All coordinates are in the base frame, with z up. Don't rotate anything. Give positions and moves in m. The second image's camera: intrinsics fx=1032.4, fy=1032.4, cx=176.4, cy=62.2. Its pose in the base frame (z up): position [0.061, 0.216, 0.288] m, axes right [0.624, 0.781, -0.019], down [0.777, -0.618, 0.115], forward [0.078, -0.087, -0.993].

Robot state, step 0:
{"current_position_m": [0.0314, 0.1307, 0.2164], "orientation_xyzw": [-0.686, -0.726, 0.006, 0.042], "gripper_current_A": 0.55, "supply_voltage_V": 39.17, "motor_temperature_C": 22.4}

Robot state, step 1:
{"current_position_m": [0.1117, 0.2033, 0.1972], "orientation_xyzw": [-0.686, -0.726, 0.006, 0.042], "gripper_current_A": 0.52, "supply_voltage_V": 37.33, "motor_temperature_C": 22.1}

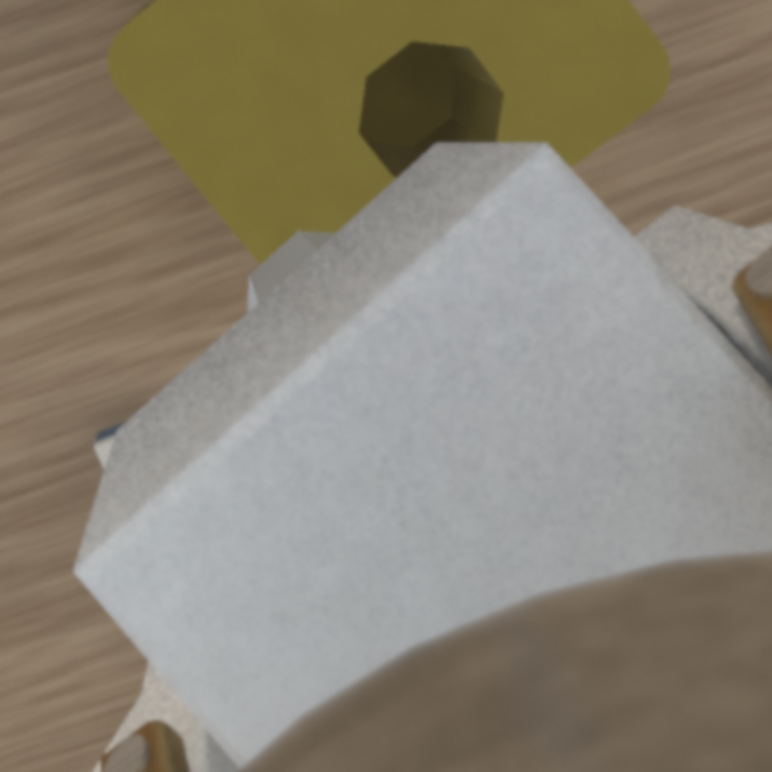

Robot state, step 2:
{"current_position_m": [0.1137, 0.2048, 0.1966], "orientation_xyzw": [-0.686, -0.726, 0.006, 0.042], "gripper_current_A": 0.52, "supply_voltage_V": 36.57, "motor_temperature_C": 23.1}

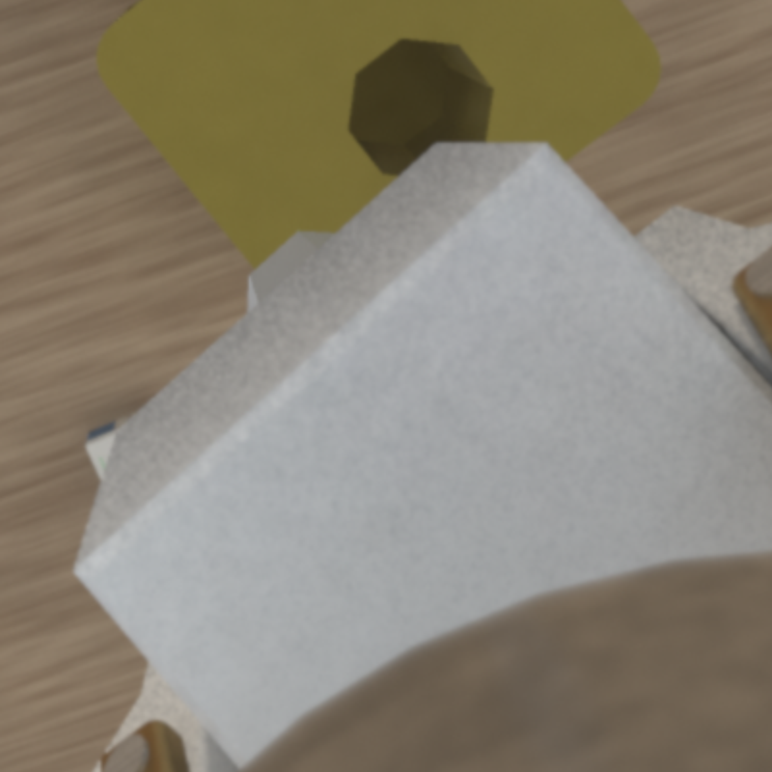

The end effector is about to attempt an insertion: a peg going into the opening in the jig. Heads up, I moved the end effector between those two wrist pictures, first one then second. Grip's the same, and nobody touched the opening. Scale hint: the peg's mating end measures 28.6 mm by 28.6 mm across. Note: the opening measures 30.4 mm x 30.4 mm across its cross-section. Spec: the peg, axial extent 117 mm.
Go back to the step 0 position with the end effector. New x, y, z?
[0.0314, 0.1307, 0.2164]
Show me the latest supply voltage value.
36.57 V
